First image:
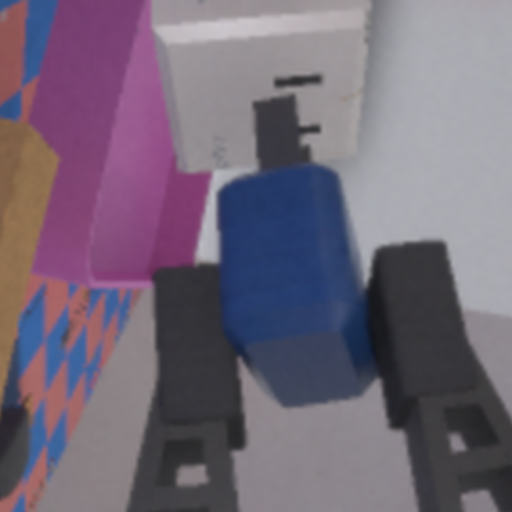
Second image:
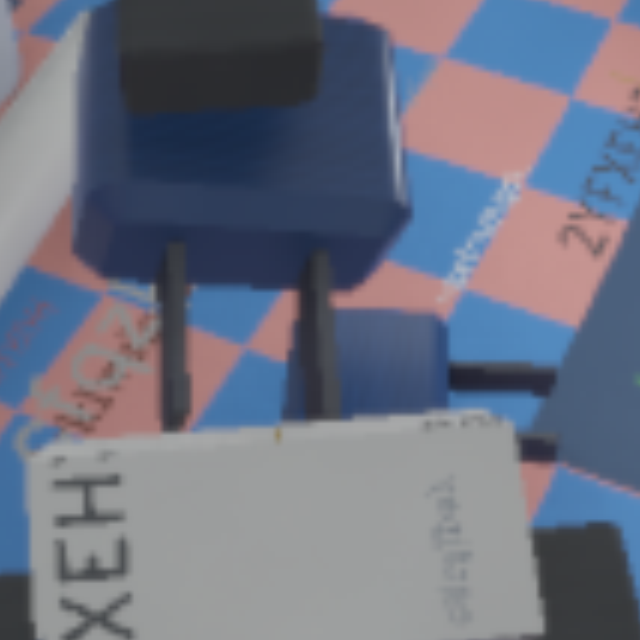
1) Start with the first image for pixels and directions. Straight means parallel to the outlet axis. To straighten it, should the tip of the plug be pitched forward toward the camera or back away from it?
The tip should be pitched forward toward the camera.
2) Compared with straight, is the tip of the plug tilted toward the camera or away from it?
The tip is tilted 2.7° away from the camera.
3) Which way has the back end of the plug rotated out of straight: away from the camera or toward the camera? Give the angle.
Toward the camera, 2.7°
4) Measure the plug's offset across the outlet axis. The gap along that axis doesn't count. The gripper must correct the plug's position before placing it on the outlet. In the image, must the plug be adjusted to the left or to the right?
To the right
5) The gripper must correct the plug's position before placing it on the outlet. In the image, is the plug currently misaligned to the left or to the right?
To the left
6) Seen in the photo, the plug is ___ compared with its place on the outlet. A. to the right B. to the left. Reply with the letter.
B
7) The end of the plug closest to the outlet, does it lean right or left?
It leans right.
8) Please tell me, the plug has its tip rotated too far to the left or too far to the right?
Too far to the right.
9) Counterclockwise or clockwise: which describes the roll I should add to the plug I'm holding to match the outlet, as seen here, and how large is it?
Clockwise, 11.0°.
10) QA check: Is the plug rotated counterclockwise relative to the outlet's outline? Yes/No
Yes
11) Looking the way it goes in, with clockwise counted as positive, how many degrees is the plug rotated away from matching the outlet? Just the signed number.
-11.0
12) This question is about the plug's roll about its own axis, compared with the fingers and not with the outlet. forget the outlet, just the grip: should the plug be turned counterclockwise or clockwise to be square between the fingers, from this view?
clockwise
